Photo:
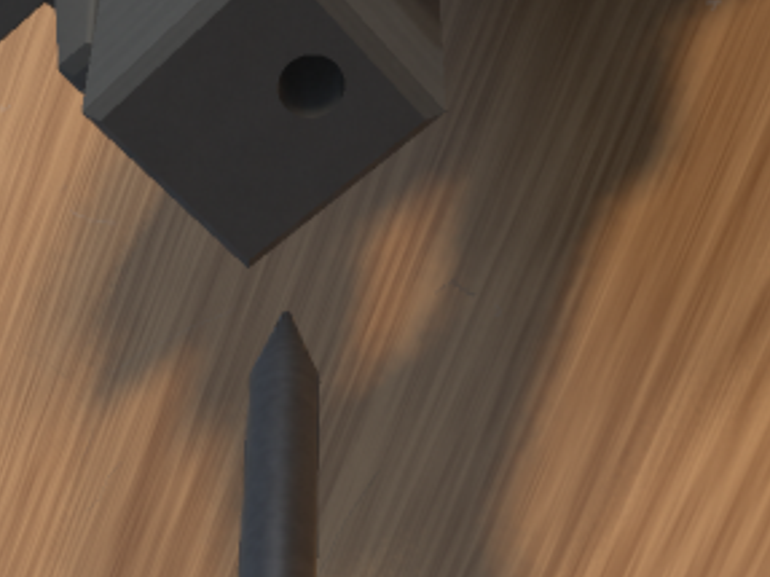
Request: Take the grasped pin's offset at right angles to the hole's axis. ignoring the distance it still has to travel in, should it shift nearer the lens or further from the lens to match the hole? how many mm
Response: nearer the lens, 2.6 mm
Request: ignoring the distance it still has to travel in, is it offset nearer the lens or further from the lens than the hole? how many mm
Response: further from the lens, 2.6 mm
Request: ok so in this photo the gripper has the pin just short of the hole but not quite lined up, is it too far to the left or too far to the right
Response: too far to the left
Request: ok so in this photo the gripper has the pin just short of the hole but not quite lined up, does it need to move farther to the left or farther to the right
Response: farther to the right
